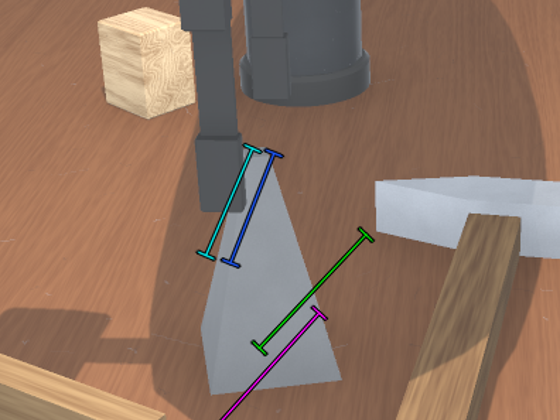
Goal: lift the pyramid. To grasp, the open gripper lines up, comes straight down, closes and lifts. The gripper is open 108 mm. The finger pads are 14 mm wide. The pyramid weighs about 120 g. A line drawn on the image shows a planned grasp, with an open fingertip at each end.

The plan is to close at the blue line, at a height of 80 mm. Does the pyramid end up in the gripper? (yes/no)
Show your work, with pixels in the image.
Open fingertips: [230, 262] and [273, 153]
Way in: clear.
The fingers overlap it by 20 mm from their tips.
Width at the pads: 22 mm
Once gripped, the pads press on it about 15° from head-on.
Weight: about 120 g
Center of mass: [265, 296], 1 mm horizontally from the middle of where it's gripped
The pads can hold that.
Answer: yes
